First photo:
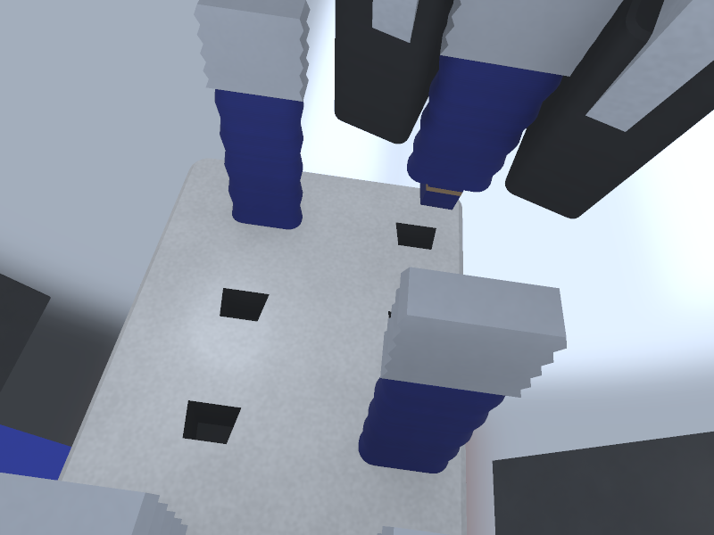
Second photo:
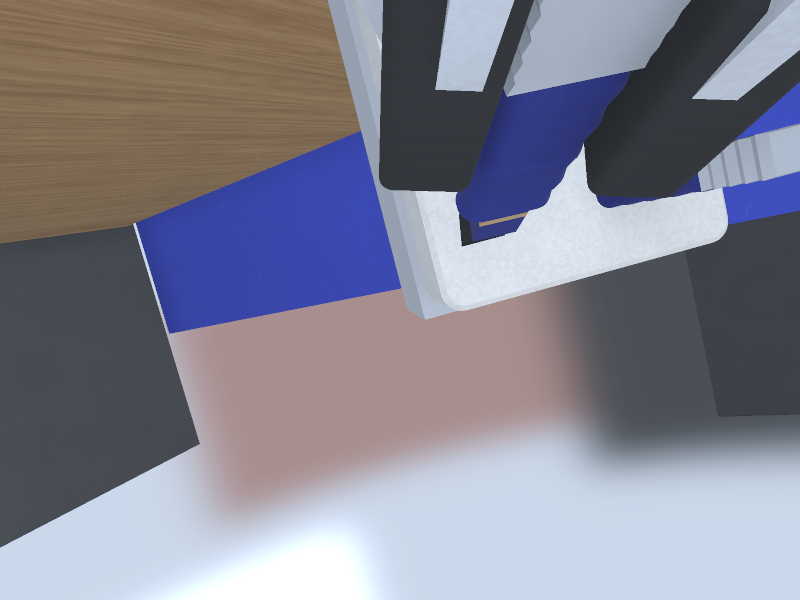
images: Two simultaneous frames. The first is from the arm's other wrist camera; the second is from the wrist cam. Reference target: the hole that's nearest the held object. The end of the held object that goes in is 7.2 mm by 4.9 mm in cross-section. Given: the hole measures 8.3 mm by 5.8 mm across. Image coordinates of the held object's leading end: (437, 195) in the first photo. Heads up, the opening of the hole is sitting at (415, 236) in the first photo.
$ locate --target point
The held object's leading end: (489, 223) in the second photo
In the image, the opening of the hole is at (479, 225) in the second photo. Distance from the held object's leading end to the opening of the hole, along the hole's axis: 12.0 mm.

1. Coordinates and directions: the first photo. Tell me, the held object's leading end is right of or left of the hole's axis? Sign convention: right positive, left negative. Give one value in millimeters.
2
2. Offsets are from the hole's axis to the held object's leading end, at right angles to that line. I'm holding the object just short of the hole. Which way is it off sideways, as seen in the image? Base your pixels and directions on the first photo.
Right.
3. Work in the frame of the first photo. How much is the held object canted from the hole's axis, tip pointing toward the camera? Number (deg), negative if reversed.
-20
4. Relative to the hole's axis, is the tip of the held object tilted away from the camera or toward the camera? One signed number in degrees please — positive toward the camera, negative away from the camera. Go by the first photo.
-20
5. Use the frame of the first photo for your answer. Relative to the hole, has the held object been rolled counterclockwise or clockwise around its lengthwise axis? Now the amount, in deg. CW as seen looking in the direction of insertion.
Clockwise, 2°
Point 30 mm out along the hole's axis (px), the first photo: (451, 111)
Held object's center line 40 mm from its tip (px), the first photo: (510, 44)
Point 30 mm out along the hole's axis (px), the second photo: (542, 212)
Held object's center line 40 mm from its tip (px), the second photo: (571, 56)
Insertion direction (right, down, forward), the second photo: [-0.13, -0.08, 0.99]
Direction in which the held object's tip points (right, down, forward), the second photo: [-0.04, 0.26, 0.96]
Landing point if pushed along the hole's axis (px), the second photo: (470, 227)
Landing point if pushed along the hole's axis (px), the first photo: (424, 237)
